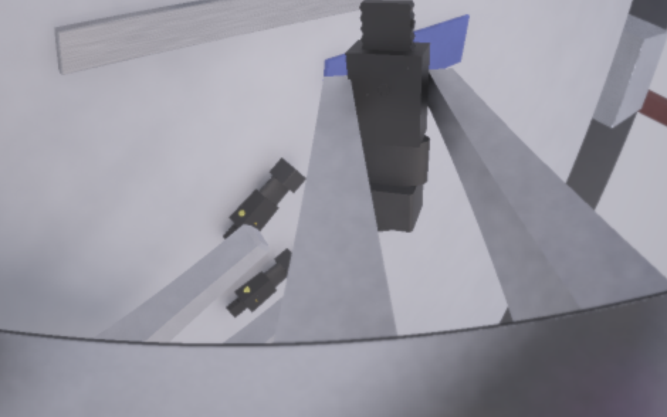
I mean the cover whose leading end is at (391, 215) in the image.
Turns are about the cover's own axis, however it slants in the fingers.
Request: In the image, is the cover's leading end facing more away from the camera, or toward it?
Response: away
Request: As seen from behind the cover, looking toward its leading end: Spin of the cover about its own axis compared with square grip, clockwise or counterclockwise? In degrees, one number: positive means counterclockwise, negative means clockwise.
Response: -21.0
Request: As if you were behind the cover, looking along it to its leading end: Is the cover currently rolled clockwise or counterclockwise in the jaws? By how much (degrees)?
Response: clockwise, 21.0°
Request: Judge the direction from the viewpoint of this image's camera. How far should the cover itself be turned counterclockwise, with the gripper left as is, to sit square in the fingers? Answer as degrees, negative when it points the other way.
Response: 21.0
